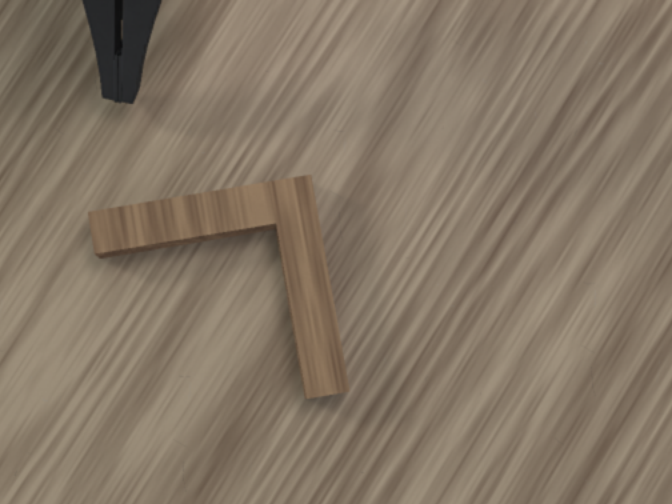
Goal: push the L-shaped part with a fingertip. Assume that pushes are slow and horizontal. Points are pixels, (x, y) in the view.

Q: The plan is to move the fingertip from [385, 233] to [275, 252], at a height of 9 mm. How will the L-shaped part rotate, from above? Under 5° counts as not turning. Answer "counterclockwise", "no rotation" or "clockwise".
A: no rotation
